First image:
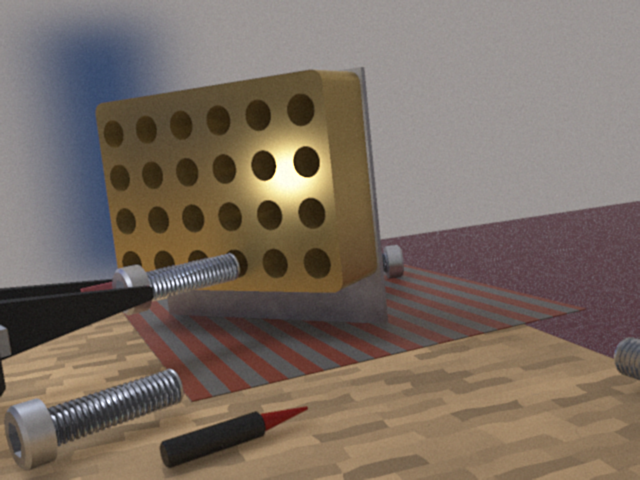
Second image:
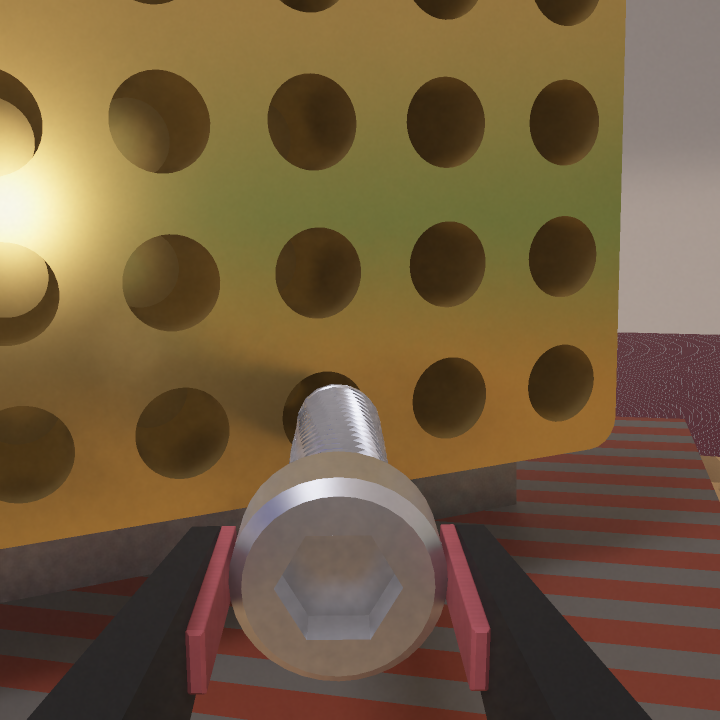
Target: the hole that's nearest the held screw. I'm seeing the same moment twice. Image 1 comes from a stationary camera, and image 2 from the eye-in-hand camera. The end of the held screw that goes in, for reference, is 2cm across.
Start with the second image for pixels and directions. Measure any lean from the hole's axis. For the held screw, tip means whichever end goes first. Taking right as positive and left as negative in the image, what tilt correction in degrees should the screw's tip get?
-21°

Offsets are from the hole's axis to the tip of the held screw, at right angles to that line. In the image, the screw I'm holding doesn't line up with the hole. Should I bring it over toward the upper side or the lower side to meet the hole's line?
upper

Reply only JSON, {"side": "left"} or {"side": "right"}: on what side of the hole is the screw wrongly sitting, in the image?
{"side": "right"}

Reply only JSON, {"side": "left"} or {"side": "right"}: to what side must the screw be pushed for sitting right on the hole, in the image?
{"side": "left"}
